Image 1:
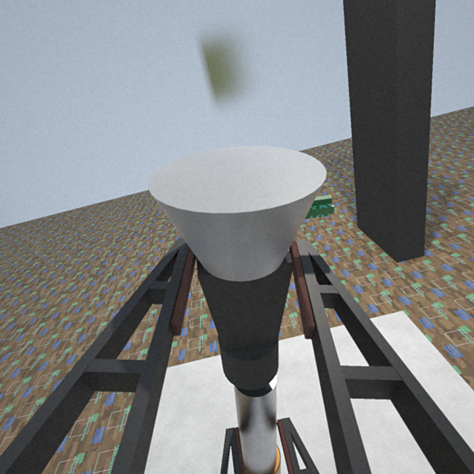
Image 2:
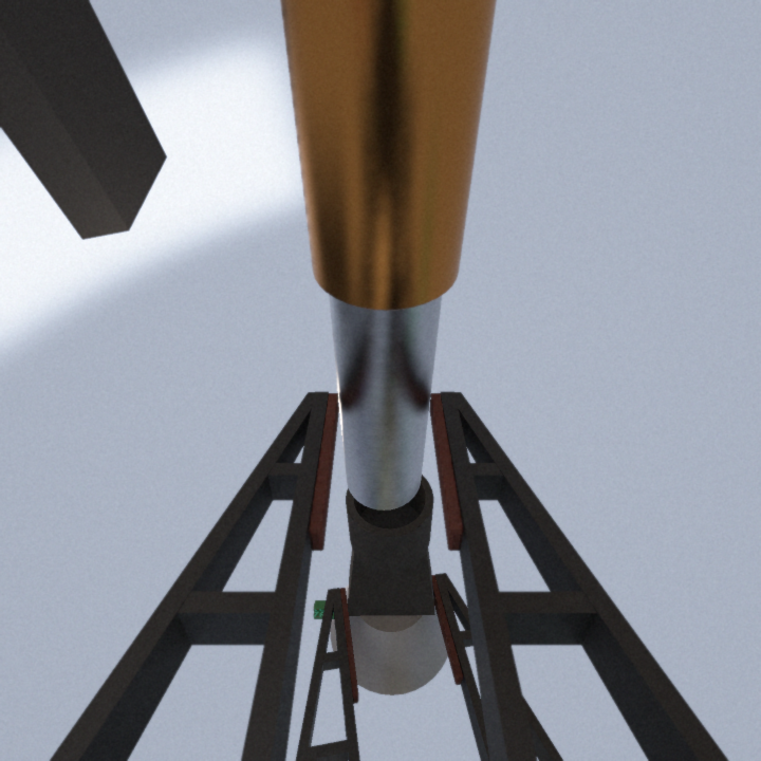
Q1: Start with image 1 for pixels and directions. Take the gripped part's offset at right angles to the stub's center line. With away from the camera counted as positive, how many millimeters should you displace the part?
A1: 1 mm
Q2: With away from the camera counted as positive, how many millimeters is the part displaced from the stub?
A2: -1 mm
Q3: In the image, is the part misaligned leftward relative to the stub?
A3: Yes
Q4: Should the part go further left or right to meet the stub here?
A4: right
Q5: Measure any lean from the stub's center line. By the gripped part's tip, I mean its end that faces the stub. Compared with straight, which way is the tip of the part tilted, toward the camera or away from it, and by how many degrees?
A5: Away from the camera, 5.0°
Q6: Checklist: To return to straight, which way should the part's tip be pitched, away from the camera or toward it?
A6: The tip should be pitched 5.0° toward the camera.
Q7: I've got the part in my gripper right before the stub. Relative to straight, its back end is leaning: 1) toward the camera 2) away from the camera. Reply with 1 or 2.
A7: 1
